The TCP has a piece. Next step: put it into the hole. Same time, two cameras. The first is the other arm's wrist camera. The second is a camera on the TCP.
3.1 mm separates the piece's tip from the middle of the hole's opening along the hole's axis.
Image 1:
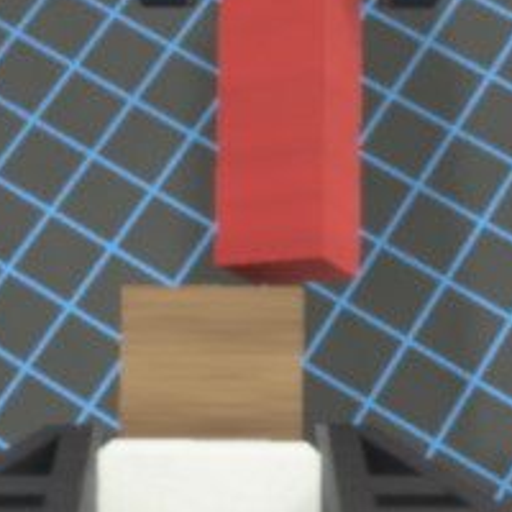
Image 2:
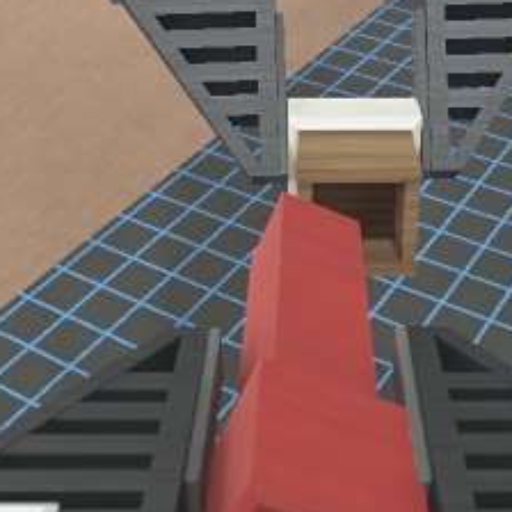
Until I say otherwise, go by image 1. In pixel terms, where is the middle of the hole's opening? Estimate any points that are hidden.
(214, 302)
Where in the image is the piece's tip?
(288, 272)
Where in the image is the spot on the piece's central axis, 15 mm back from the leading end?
(290, 118)
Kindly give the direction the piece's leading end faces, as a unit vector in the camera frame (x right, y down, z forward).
[-0.02, 1.00, -0.06]
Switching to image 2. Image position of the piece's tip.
(304, 240)
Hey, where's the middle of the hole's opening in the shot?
(357, 224)
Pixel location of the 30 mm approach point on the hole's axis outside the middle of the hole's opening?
(371, 352)
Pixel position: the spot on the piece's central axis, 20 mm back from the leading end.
(304, 323)
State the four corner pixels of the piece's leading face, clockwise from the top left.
(283, 191), (359, 221), (324, 287), (251, 258)
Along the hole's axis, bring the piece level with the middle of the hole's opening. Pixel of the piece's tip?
(304, 229)
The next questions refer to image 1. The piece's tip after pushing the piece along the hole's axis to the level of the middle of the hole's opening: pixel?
(288, 304)
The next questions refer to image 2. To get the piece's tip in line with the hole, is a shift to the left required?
no
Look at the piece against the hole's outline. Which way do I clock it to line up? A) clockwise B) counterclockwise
B
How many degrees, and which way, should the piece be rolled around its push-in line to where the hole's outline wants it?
24° counterclockwise.
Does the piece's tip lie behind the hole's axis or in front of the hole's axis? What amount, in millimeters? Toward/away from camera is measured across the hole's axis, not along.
0.4 mm behind
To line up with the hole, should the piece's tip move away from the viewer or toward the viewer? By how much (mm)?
0.4 mm toward
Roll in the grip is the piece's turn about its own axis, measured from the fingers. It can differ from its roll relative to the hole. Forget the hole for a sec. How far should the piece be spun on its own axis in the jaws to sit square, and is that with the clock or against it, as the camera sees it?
24 degrees against the clock
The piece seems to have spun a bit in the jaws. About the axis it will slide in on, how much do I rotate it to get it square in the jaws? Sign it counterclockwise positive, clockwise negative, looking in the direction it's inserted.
24°
